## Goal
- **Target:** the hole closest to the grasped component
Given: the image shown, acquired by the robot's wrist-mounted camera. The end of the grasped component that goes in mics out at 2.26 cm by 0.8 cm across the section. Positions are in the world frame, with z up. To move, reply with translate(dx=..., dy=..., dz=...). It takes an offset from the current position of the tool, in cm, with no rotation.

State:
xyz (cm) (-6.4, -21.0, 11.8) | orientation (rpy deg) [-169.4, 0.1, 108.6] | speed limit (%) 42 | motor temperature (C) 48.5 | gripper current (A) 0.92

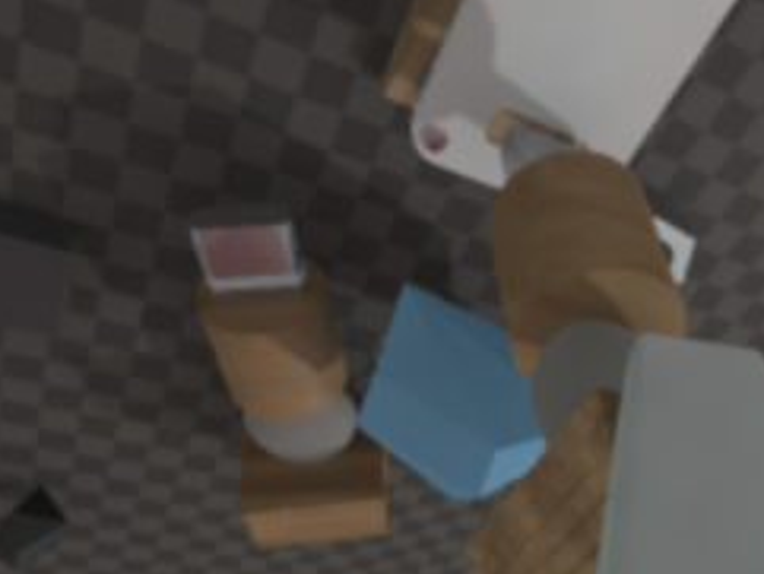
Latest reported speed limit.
42%
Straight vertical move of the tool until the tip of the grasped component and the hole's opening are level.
translate(dx=0.0, dy=0.0, dz=-0.5)
